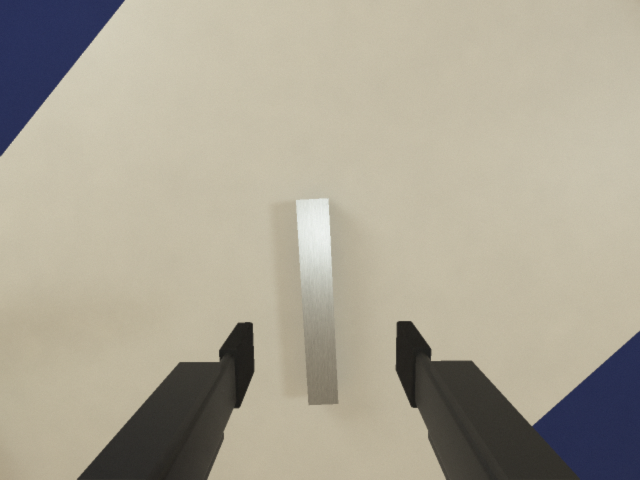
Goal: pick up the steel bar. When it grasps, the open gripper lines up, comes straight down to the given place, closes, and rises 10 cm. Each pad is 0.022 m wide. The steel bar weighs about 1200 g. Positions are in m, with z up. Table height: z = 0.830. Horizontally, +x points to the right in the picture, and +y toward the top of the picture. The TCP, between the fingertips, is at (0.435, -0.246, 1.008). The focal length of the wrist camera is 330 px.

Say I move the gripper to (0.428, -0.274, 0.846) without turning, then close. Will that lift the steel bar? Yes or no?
Yes

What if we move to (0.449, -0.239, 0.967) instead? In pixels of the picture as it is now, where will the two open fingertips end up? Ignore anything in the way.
(292, 305) and (405, 305)

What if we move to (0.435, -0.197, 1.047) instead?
(227, 264) and (424, 262)

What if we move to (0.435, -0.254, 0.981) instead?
(264, 339) and (385, 338)

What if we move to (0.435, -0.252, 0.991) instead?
(261, 343) and (388, 342)

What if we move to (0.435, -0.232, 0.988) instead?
(261, 305) and (388, 304)

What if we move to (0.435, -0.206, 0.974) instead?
(265, 254) and (385, 253)

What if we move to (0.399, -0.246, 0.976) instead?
(204, 322) and (321, 321)

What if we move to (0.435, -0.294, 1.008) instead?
(256, 439) and (393, 439)
